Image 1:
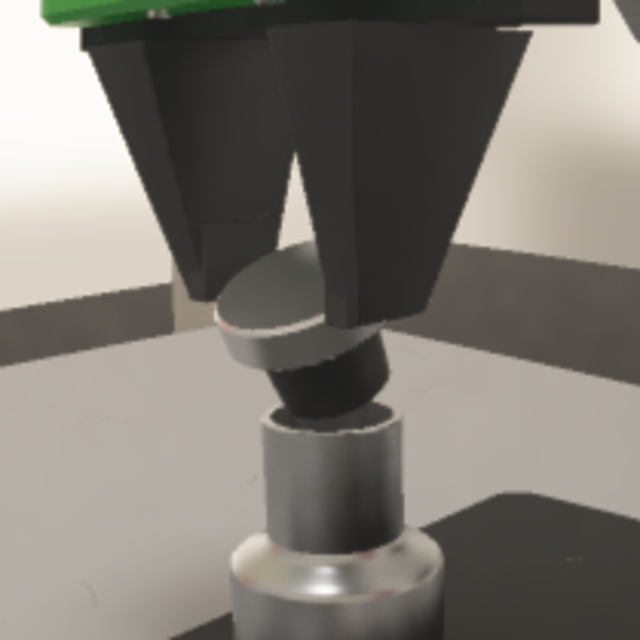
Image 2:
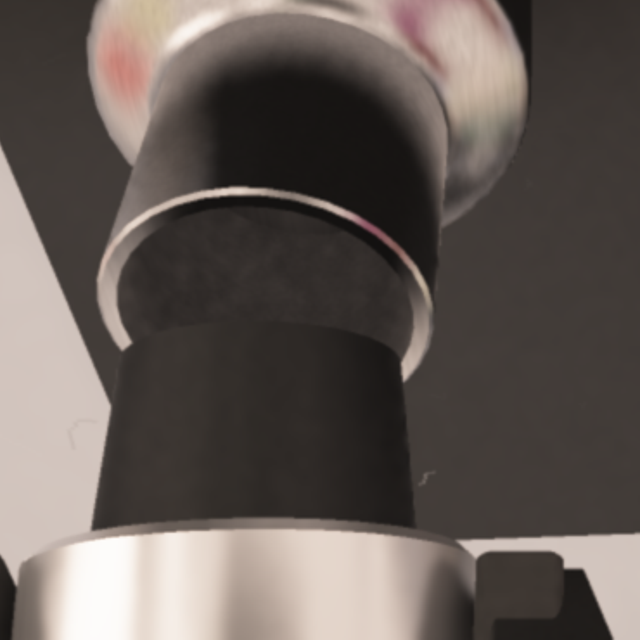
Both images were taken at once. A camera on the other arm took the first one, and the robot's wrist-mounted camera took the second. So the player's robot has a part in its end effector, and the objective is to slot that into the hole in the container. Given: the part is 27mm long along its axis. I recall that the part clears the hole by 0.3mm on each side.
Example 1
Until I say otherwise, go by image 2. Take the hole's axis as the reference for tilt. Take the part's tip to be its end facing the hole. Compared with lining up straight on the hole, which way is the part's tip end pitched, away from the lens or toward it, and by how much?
Toward the lens, 23°

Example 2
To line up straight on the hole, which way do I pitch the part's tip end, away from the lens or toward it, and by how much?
Away from the lens, 23°

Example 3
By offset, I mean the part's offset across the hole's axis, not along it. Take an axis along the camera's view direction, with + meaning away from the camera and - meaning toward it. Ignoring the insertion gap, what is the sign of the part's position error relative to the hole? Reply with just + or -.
-

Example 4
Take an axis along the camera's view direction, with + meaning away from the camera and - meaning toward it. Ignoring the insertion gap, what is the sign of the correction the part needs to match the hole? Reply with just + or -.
+

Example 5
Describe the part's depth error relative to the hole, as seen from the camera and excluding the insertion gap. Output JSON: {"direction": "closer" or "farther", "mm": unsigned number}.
{"direction": "closer", "mm": 1}

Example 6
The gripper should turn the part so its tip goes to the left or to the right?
So the tip goes to the right.
